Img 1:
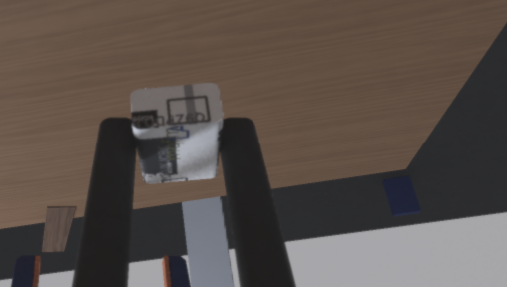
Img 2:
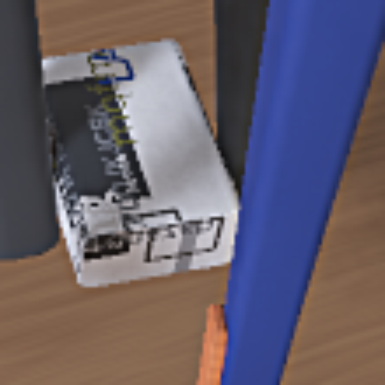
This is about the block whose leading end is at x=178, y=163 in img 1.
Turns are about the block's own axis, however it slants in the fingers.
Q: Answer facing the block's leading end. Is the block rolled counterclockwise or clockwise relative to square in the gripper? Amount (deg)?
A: 4 degrees clockwise
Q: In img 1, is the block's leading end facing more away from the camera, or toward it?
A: away
